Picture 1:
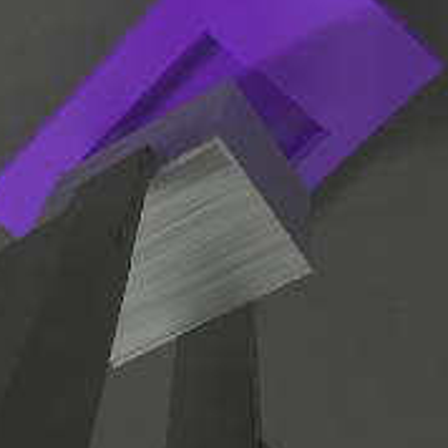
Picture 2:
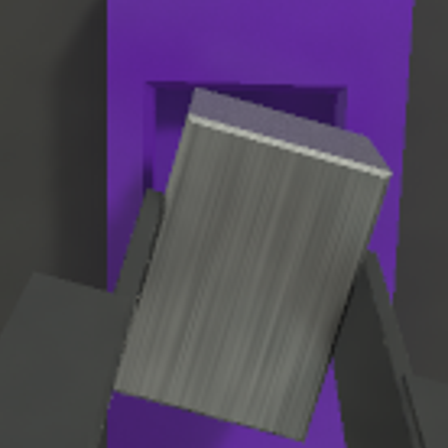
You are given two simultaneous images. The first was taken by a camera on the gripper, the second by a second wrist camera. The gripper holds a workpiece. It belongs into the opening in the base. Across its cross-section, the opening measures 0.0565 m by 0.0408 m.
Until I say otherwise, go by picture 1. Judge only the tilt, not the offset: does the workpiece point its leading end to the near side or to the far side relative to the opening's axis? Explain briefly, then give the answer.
Leading end at (184, 180)
30 mm back along its center line: (166, 250)
If it were straight, that would be at (171, 246)
The difference has a component of 4.7 px to the far side
At about 3.97 px/mm, that's 4.7 / 3.97 = 1.2 mm
Its rear end leans asin(1.2 / 30) = 2° that way, so its leading end points to the near side
So: Near side
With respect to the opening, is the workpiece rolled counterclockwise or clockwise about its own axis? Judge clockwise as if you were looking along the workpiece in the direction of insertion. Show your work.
Across its leading end, its midline runs from (146, 127) to (221, 231)
Matched to the opening, that would run from (133, 137) to (234, 222)
So it's rolled about 15° clockwise
So: Clockwise
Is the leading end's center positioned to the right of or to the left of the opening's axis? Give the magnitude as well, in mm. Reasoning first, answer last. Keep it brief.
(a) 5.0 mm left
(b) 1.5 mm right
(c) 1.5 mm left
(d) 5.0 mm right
Leading end at (184, 180), opening at (195, 155)
Gap along the axis ≈ 13.2 mm
Pushed straight in, it lands at (189, 157)
Its miss has a component of 5.4 px left
Scale that way ≈ 3.62 px/mm
Offset = 5.4 / 3.62 = 1.5 mm
So: c
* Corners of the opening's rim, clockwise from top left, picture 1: (208, 36), (320, 134), (182, 264), (74, 176)
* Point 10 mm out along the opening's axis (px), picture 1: (192, 172)
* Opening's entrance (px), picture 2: (241, 214)
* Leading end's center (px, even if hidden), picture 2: (245, 228)
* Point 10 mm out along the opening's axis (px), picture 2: (241, 230)
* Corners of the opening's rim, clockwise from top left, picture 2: (152, 89), (338, 95), (325, 333), (150, 328)
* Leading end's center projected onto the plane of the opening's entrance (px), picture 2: (245, 208)
